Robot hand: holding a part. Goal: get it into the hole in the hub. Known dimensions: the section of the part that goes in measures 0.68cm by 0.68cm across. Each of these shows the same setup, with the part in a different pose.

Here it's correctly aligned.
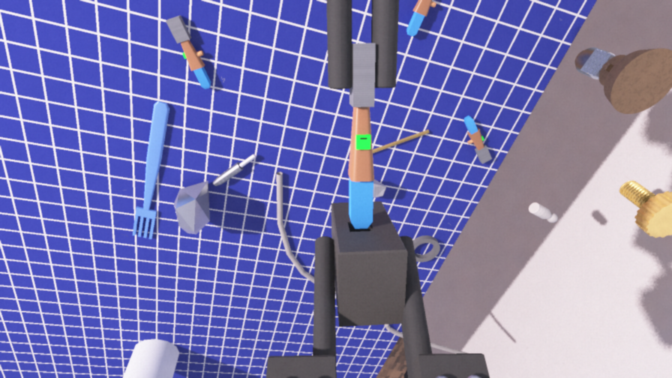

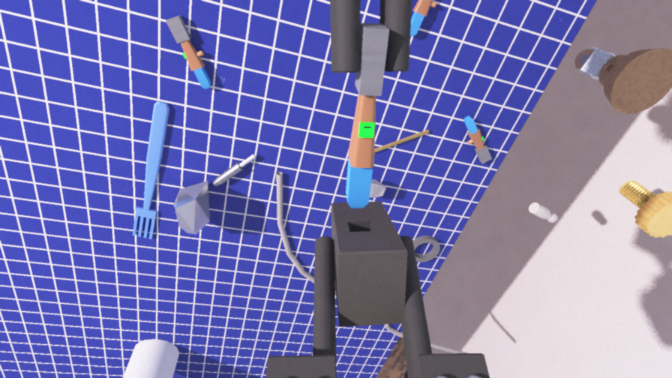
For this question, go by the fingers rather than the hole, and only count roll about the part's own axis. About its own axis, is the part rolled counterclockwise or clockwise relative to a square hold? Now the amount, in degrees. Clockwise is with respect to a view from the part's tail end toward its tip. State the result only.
9° clockwise
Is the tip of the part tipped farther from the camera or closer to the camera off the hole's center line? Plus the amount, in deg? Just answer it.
13° farther
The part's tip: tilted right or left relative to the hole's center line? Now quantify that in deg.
5° left
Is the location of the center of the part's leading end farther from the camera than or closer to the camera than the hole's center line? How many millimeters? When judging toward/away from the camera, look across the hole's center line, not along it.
5.0 mm farther

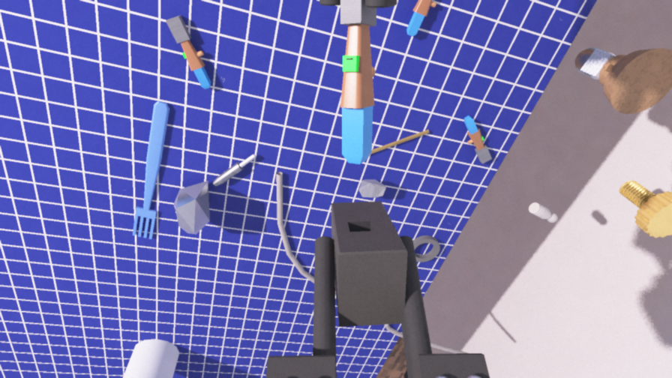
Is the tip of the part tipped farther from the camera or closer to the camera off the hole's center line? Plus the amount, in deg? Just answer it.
0°
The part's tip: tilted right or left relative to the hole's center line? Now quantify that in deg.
1° left
